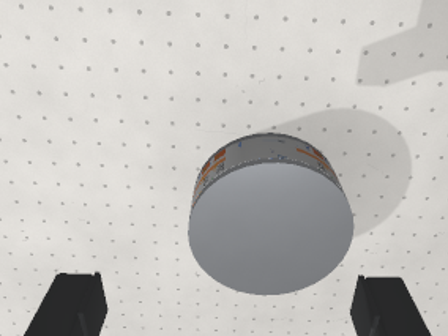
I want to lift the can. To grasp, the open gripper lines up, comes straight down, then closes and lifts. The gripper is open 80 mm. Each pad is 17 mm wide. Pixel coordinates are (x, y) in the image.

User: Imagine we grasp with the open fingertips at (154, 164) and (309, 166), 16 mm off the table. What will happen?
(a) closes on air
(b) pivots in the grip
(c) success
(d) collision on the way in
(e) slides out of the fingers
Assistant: d
